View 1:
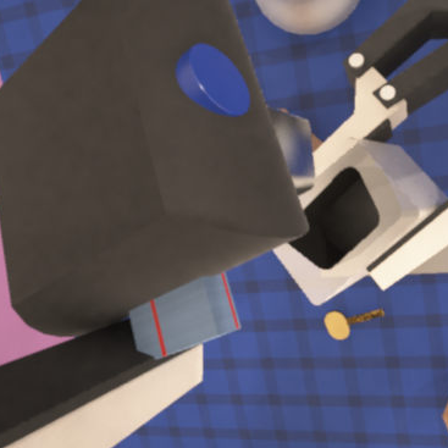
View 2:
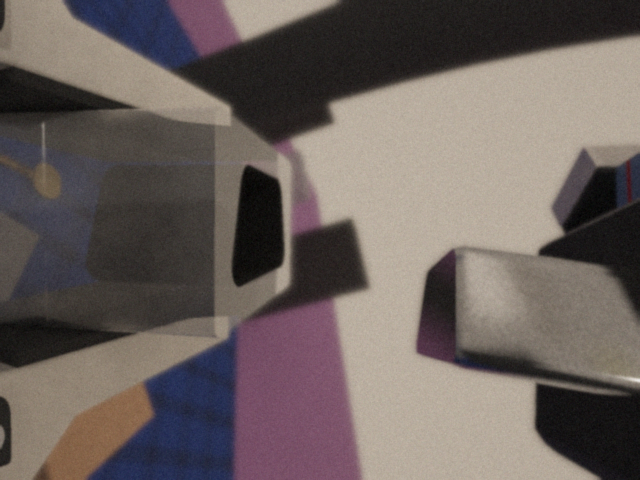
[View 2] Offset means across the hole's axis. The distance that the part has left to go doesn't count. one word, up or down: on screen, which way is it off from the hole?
down

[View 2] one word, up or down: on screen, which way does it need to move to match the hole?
up

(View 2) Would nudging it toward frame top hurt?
No

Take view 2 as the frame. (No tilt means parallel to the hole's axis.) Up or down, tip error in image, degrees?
Up 6.6°

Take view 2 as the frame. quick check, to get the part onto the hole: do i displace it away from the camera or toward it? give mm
away from the camera, 6.1 mm

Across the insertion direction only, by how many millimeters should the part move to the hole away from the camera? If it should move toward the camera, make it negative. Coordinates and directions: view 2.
+6.1 mm
